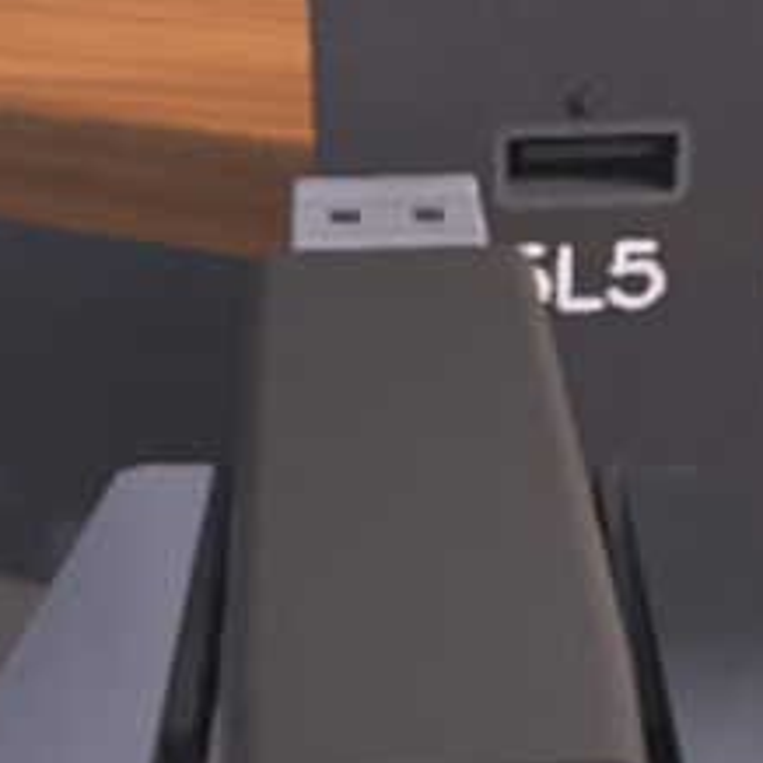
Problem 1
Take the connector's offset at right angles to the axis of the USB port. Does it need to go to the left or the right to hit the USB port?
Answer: right
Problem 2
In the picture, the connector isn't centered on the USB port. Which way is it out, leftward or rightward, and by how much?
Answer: Leftward, 14.5 mm
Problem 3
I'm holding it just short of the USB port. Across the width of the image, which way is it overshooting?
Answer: To the left.
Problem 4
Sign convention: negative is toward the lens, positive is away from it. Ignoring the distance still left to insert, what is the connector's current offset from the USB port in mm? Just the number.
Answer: -3.7
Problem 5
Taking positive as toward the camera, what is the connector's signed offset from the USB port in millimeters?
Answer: +3.7 mm
